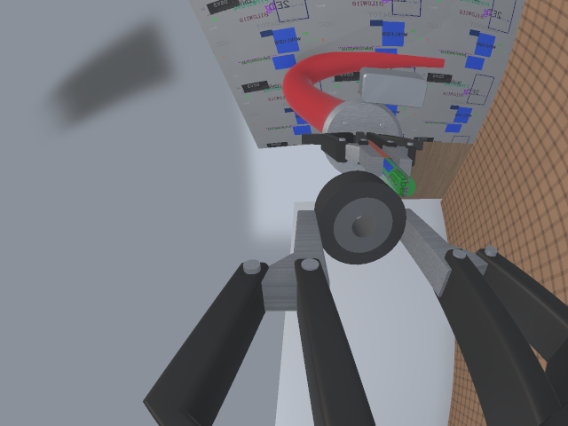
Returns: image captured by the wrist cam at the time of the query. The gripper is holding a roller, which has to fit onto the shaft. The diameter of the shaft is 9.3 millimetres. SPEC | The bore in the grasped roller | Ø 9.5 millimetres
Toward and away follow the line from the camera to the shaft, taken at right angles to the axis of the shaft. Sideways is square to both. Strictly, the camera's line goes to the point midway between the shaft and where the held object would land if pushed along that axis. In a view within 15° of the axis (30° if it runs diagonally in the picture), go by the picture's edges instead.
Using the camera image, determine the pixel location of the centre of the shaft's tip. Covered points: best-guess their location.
[406, 187]
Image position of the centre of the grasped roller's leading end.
[354, 209]
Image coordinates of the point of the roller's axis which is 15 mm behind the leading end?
[363, 225]
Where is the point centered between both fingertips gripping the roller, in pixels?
[356, 220]
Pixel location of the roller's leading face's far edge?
[371, 238]
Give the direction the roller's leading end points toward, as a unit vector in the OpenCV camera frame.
[0.01, -0.42, 0.91]
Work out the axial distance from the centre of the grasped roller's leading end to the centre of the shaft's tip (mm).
2.4 mm
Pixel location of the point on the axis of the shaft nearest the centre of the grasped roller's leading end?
[407, 189]
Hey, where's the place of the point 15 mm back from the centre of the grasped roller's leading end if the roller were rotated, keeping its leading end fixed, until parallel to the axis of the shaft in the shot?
[358, 225]
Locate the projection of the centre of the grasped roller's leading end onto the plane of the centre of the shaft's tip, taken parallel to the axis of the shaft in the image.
[353, 207]
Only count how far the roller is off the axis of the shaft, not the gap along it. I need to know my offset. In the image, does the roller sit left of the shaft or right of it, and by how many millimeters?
Left of it, 25.2 mm
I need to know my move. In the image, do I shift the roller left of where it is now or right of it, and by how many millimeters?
Right of it, 25.2 mm
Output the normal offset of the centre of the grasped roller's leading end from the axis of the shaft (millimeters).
25.5 mm
